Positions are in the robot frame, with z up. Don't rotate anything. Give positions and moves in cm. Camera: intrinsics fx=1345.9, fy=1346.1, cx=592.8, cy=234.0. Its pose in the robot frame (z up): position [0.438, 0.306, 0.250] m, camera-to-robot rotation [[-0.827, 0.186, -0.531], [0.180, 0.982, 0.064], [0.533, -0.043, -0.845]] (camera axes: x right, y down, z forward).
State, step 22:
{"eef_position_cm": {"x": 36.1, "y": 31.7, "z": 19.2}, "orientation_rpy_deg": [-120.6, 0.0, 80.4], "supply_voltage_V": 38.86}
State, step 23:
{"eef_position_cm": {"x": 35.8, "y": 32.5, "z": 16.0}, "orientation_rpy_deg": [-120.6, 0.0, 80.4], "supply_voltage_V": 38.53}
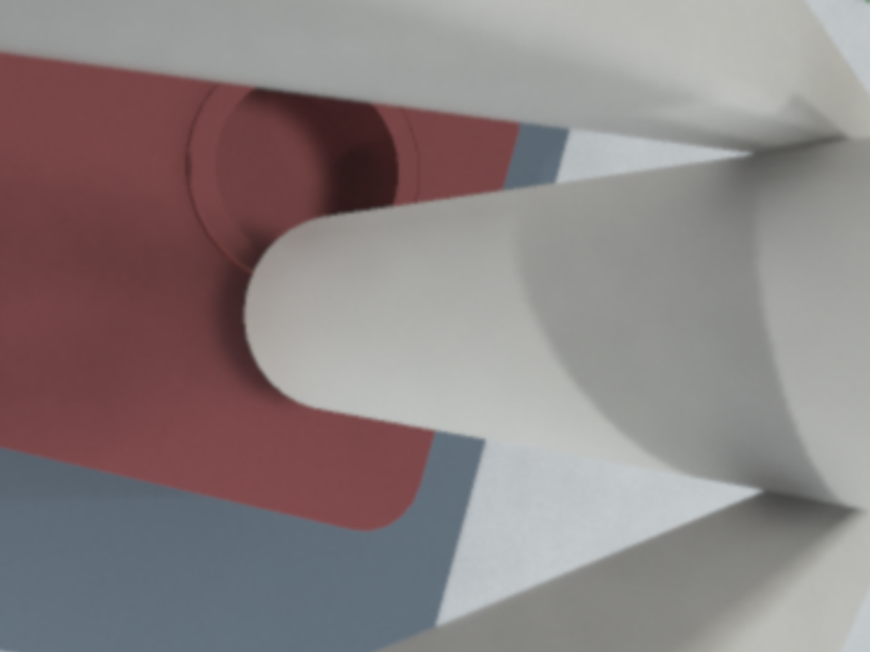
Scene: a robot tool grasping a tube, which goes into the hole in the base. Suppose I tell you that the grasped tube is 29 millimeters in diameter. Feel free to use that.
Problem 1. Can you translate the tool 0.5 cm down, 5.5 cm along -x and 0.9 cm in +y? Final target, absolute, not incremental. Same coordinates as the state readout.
{"x": 30.3, "y": 33.4, "z": 15.5}
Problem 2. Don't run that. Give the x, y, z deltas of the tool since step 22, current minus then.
{"x": -0.3, "y": 0.8, "z": -3.2}
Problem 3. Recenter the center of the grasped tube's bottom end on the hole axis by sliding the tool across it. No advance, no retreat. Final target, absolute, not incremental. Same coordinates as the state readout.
{"x": 35.6, "y": 30.3, "z": 16.0}
